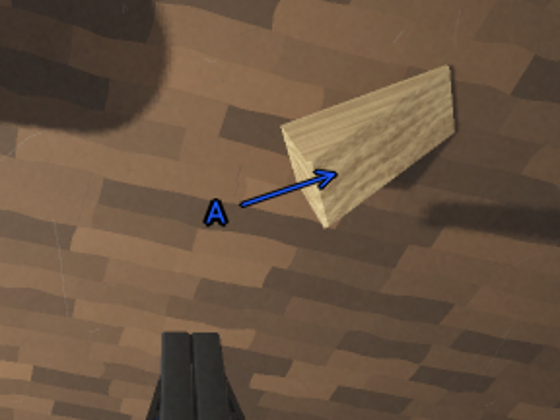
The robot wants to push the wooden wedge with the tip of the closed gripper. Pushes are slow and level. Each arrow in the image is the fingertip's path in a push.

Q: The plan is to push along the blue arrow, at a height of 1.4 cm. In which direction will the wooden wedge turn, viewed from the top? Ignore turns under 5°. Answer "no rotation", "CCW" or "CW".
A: CCW
